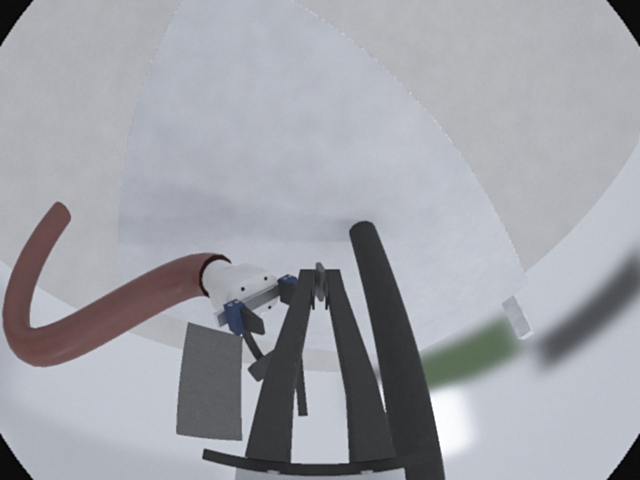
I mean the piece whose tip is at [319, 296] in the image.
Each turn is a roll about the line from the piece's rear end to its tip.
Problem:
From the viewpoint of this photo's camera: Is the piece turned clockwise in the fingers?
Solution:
No
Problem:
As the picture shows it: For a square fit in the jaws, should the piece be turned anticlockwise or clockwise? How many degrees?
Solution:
Clockwise, 23 degrees
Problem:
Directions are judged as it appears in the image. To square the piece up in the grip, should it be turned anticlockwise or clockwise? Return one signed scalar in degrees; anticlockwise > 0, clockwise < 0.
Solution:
-23
